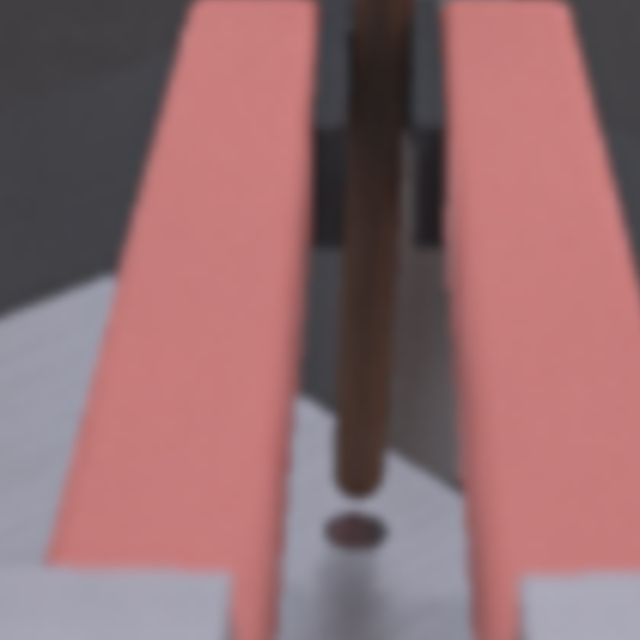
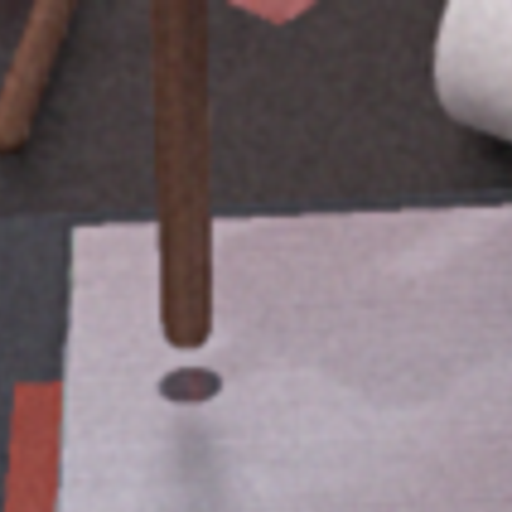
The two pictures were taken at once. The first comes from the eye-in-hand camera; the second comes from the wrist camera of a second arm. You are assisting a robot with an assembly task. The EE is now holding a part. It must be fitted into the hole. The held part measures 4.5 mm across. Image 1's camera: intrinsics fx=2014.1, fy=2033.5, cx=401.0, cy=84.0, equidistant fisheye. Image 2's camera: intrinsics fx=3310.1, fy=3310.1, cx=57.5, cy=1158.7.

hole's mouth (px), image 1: (355, 531)
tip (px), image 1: (357, 494)
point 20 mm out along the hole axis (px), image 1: (365, 329)
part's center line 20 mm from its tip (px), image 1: (368, 293)
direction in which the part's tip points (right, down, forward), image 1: [-0.05, 0.90, 0.44]
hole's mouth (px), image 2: (189, 385)
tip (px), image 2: (187, 347)
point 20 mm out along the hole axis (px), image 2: (178, 177)
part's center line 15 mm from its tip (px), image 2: (183, 187)
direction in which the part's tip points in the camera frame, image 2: [0.05, 0.71, 0.70]
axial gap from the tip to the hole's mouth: 3.8 mm
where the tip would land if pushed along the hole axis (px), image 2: (189, 385)
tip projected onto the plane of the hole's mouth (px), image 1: (355, 531)
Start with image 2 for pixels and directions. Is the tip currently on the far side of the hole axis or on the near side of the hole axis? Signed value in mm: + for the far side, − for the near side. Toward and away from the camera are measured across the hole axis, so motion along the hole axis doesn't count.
0.0
